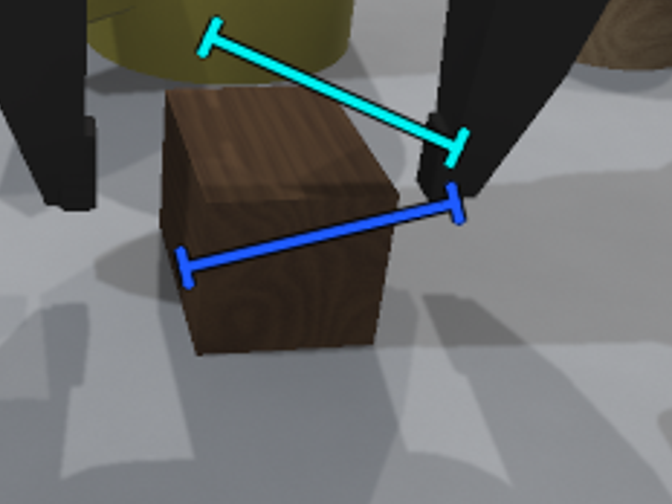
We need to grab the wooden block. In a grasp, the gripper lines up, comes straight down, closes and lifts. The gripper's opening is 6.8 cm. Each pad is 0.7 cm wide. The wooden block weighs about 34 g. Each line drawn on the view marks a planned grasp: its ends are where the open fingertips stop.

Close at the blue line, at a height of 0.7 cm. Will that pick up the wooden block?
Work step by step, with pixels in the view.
Open fingertips: (184, 267) and (455, 203)
Way in: a finger hits the wooden block at (192, 166).
Answer: No
